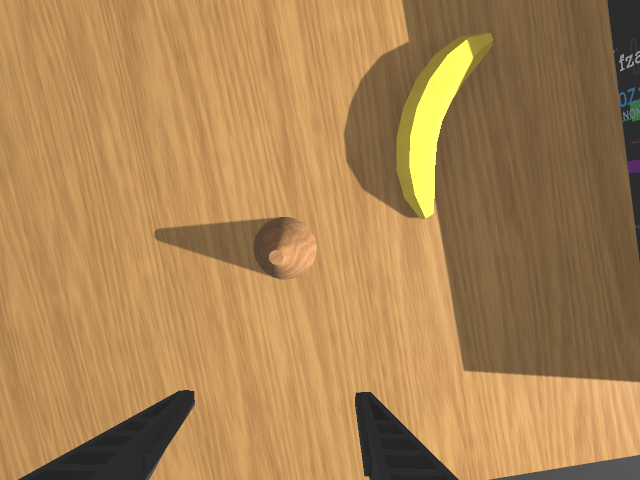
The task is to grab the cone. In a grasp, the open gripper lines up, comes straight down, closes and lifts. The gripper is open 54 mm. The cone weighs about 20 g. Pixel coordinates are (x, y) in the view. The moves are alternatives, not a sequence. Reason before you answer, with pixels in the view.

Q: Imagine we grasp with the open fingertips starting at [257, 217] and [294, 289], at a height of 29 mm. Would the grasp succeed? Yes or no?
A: Way in: clear.
The fingers overlap it by 20 mm from their tips.
Width at the pads: 23 mm
Once gripped, the pads press on it about 20° from head-on.
Weight: about 20 g
Center of mass: [282, 250], 3 mm horizontally from the middle of where it's gripped
The pads can hold that.
Answer: Yes

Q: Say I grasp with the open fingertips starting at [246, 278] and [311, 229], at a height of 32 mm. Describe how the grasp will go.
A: Way in: clear.
The fingers overlap it by 17 mm from their tips.
Width at the pads: 20 mm
Once gripped, the pads press on it about 20° from head-on.
Weight: about 20 g
Center of mass: [282, 250], 1 mm horizontally from the middle of where it's gripped
The pads can hold that.
Answer: It's held firmly, and lifts cleanly.

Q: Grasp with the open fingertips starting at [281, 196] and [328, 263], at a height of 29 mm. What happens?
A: Way in: clear.
Between the pads: nothing. They close 8 mm to the side of it.
Answer: The fingers miss it, and close on air.

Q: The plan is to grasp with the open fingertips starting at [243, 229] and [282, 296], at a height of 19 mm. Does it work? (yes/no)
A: Way in: clear.
The fingers overlap it by 8 mm from their tips.
They only catch its edge, so the first finger pushes it aside.
Answer: no

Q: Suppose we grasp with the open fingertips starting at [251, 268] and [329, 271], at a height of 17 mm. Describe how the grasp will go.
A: Way in: clear.
The fingers overlap it by 16 mm from their tips.
They only catch its edge, so the first finger pushes it aside.
Answer: A finger catches its edge, and pushes it aside.
